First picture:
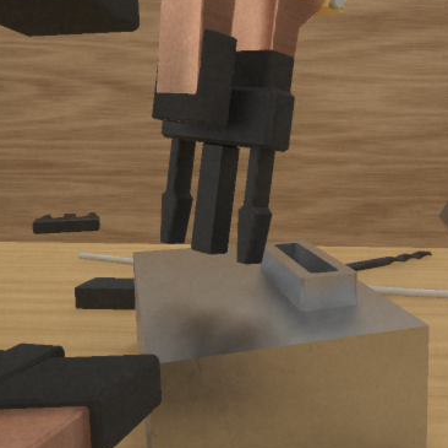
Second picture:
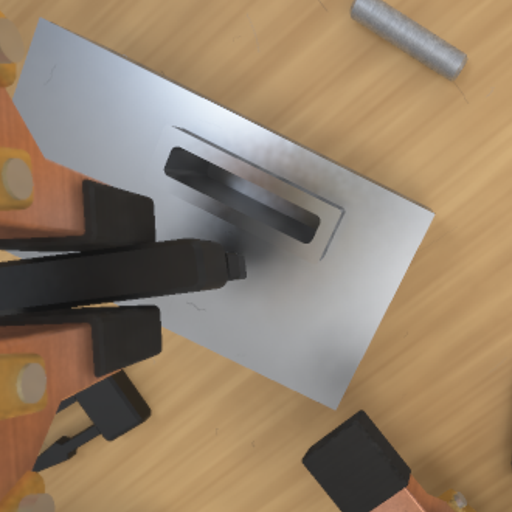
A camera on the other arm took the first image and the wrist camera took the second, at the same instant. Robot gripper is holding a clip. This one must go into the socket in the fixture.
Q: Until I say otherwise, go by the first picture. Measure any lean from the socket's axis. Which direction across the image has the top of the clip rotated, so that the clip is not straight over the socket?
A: Right

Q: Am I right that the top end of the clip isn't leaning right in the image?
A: No

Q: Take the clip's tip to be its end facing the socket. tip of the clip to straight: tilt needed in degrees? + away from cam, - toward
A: +3.3°

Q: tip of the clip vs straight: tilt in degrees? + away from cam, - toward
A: -3.3°

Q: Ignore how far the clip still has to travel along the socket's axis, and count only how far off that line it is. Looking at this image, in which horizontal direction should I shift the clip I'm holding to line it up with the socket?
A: To the right.
